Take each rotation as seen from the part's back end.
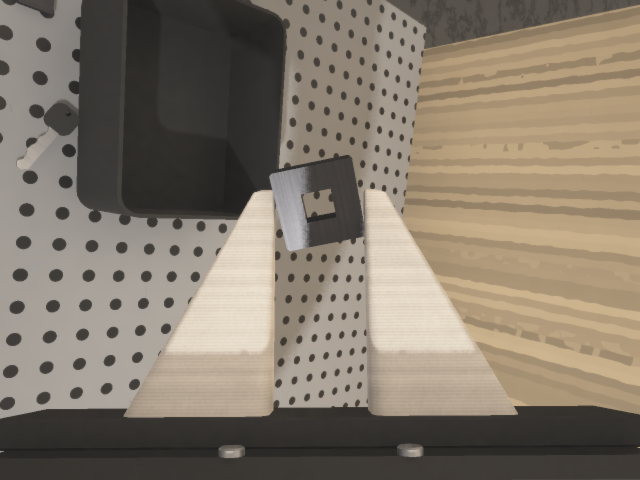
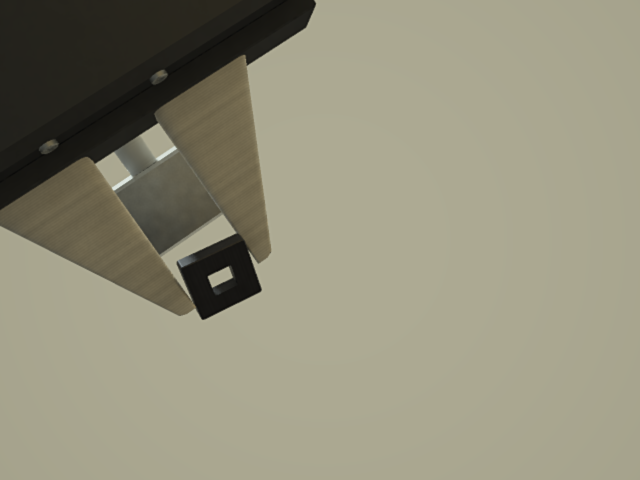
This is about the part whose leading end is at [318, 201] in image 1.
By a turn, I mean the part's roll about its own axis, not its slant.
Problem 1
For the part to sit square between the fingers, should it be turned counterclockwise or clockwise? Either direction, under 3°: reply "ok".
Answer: Clockwise
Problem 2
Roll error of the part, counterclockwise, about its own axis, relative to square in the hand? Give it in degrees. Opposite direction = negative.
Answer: 11
